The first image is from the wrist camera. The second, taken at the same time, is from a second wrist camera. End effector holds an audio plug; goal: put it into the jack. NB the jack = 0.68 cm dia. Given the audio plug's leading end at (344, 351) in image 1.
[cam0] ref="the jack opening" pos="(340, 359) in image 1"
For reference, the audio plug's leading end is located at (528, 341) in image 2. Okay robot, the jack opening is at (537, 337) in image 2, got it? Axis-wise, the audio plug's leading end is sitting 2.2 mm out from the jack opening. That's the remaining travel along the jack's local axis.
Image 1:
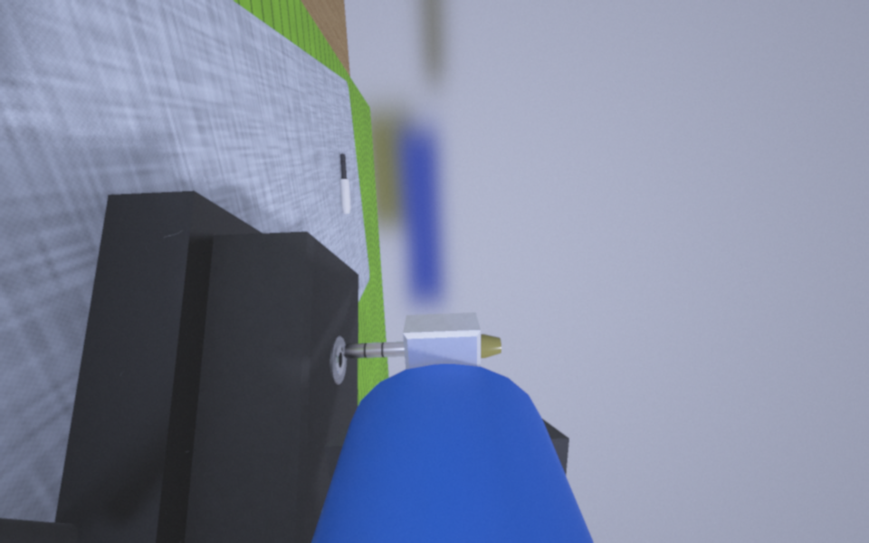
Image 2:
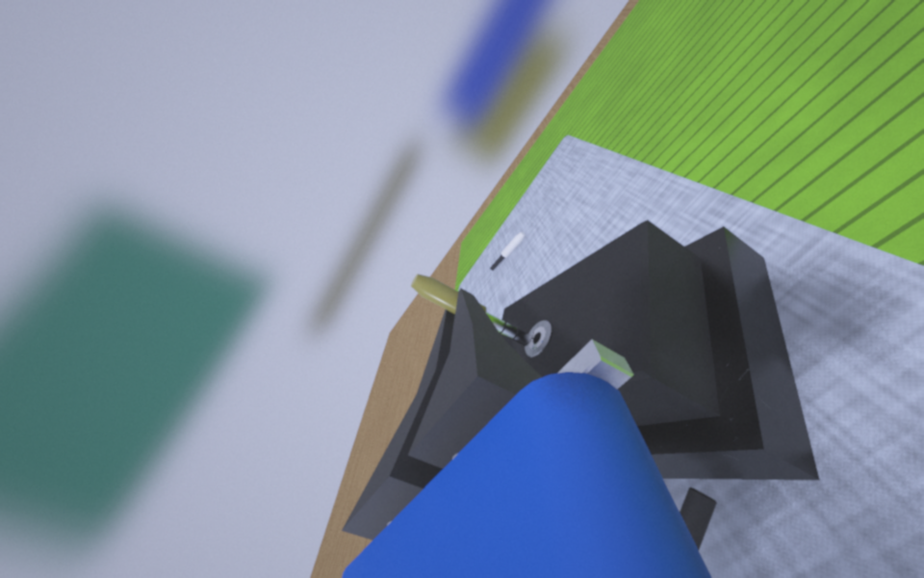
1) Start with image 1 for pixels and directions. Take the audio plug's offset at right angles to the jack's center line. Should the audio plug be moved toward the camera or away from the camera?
away from the camera

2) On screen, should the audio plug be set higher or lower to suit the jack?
lower

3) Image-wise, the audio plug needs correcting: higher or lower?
Lower
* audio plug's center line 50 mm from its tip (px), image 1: (459, 346)
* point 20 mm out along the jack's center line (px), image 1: (385, 358)
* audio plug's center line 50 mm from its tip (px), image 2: (446, 297)
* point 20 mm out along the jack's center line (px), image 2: (505, 320)
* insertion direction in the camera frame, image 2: [0.84, 0.46, 0.27]
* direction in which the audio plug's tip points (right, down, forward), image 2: [0.84, 0.46, 0.27]
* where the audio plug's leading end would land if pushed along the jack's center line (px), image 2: (532, 343)
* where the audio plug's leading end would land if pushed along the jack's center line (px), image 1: (339, 351)

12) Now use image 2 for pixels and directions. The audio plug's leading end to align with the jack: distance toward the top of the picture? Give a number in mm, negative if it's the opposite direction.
+3.6

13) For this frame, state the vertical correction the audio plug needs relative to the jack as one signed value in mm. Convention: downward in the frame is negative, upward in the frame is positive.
+3.6 mm
